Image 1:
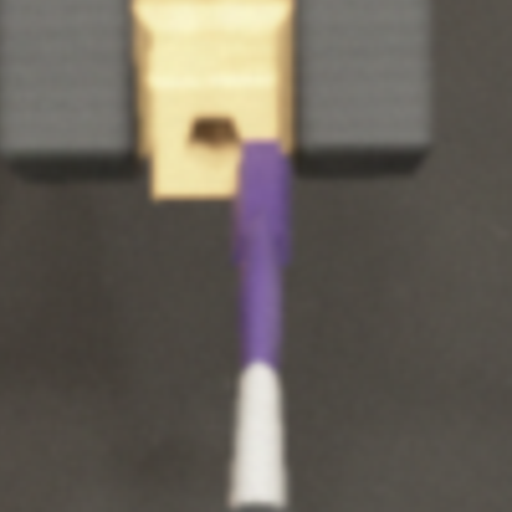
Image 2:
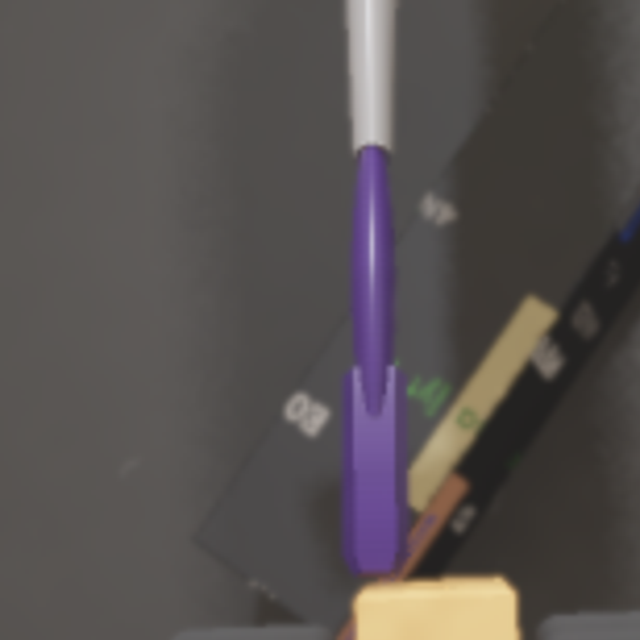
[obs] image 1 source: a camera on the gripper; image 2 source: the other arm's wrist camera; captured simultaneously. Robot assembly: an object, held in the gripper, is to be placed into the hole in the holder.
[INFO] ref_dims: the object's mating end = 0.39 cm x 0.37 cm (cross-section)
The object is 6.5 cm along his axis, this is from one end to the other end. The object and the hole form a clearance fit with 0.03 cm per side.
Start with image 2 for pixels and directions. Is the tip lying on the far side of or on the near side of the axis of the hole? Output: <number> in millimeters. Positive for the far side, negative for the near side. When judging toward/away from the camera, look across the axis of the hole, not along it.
1
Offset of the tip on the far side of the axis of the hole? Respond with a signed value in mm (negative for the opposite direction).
1
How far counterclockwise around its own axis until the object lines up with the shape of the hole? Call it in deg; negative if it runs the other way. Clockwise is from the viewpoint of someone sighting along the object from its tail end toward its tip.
-1
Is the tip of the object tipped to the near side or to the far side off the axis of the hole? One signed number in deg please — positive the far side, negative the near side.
-11
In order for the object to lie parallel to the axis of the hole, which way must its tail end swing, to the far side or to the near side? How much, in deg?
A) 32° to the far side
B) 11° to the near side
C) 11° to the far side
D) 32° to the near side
B
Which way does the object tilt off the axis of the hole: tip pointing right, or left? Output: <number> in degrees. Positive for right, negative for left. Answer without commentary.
-1
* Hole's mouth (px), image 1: (213, 141)
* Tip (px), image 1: (262, 151)
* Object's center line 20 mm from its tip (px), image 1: (260, 328)
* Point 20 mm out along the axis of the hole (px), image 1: (211, 265)
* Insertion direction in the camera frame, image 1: [-0.01, -0.53, 0.85]
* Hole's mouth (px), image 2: (435, 585)
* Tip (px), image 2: (376, 574)
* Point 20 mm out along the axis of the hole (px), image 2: (421, 244)
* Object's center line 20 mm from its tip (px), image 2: (373, 252)
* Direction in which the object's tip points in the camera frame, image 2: [0.02, 0.98, -0.18]
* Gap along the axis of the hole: 1 mm
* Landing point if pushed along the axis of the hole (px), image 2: (377, 586)
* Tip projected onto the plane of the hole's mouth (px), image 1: (262, 147)
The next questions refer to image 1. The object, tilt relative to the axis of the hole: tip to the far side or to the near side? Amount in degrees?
11° to the near side
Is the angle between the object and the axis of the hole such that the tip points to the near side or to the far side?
Near side
